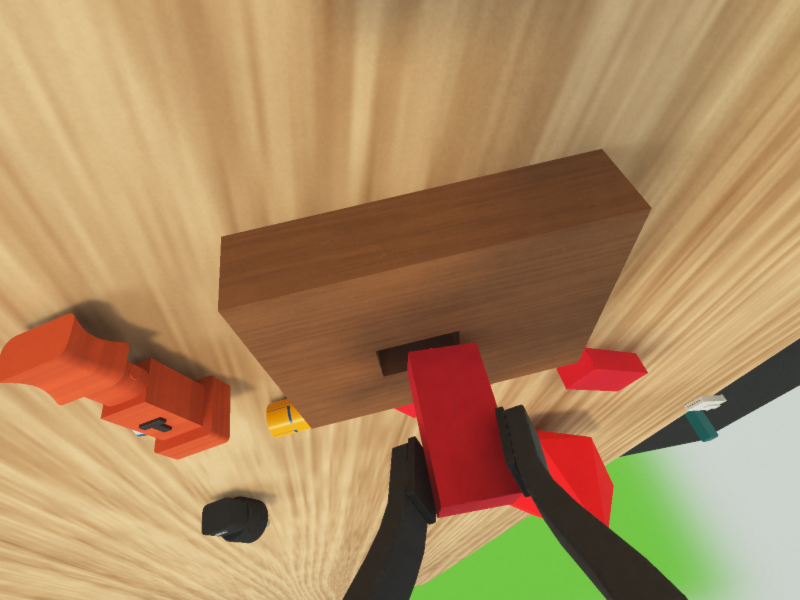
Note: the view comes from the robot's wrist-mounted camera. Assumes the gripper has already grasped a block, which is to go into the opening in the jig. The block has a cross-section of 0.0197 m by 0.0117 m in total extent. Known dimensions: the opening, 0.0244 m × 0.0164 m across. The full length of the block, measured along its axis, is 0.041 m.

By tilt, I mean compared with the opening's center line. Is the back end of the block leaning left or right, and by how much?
Left, 2°
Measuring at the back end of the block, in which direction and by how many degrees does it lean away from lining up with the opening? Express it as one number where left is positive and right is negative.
+2°
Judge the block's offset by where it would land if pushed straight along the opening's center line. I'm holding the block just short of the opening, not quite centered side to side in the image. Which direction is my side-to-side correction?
Leftward.
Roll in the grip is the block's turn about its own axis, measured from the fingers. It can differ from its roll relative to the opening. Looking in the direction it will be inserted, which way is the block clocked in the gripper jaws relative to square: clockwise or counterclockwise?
Clockwise
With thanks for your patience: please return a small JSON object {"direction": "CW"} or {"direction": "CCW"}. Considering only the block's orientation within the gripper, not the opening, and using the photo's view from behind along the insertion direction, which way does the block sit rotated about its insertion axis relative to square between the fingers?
{"direction": "CW"}
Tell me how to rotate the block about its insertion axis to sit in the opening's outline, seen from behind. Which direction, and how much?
Counterclockwise, 7 degrees
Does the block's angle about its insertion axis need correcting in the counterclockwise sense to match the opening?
Yes.
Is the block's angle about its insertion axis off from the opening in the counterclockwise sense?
No.
